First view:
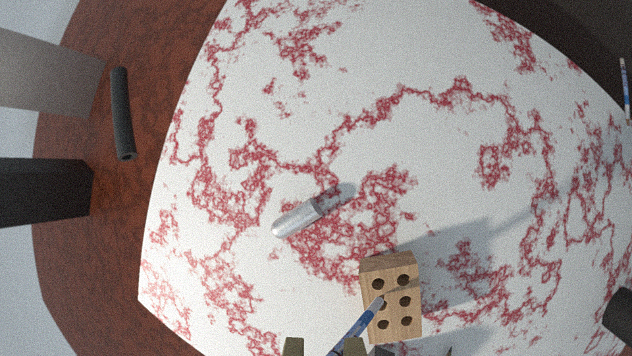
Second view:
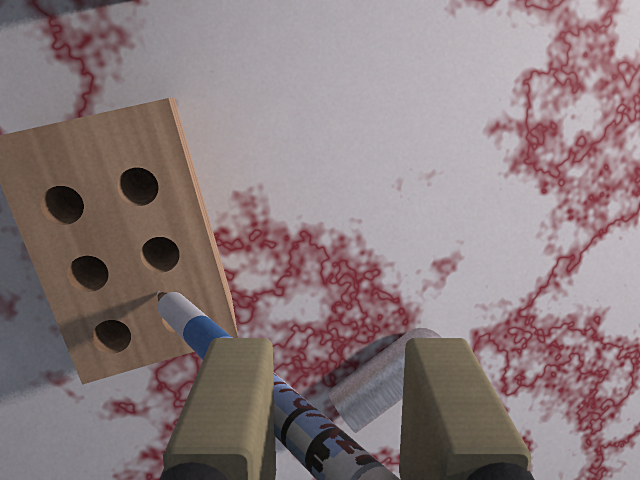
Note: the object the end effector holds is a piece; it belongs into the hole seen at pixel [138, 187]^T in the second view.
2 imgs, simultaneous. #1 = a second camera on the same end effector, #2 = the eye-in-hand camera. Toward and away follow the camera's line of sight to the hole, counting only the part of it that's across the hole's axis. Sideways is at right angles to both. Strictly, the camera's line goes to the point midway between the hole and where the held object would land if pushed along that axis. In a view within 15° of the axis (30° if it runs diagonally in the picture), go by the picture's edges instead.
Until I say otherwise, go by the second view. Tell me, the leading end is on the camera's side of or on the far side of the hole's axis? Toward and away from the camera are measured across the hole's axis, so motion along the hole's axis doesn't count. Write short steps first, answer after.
The second view: leading end at [158, 292], hole at [138, 187]
The first view: leading end at [384, 293], hole at [383, 324]
Let g be the gap along the axis, d the offset away from the second view's camera, and s the offset to the right in the second view
s ≈ 13.5 mm
In the second view it looks 21.5 mm out along the axis: 0.2 g + 0.95 d - 0.23 s = 21.5
In the first view it looks -23.7 mm out along the axis: 0.57 g - 0.7 d - 0.42 s = -23.7
Solving: g = 0.1 mm, d = 25.9 mm
Answer: Far side
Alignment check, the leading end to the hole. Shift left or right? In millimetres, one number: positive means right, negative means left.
-13.5
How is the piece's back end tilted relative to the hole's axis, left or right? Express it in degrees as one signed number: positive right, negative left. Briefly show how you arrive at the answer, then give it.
Leading end at [158, 292]
50 mm back along its center line: [233, 363]
If it were straight, that would be at [138, 391]
The difference has a component of 83.1 px right
At about 5.37 px/mm, that's 83.1 / 5.37 = 15.5 mm
Its back end leans asin(15.5 / 50) = 18° that way, so its leading end points left
Answer: 18
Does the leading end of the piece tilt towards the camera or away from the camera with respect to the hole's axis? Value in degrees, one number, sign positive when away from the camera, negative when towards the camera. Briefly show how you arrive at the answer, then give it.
Leading end at [158, 292]
50 mm back along its center line: [233, 363]
If it were straight, that would be at [138, 391]
The difference has a component of 40.5 px towards the camera
At about 4.96 px/mm, that's 40.5 / 4.96 = 8.2 mm
Its back end leans asin(8.2 / 50) = 9° that way, so its leading end points away from the camera
Answer: 9
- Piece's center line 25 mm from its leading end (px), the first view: [372, 310]
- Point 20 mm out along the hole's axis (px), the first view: [383, 339]
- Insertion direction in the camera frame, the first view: [0.22, -0.02, 0.97]
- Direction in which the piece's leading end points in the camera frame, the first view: [0.55, -0.05, 0.84]
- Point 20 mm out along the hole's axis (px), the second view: [128, 202]
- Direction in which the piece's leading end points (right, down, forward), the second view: [-0.54, -0.19, 0.82]
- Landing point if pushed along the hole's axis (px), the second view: [158, 292]
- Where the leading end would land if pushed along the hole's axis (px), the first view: [384, 293]
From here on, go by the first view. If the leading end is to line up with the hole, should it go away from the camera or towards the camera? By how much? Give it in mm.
29.1 mm away
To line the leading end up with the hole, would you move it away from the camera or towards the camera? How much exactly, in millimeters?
29.1 mm away
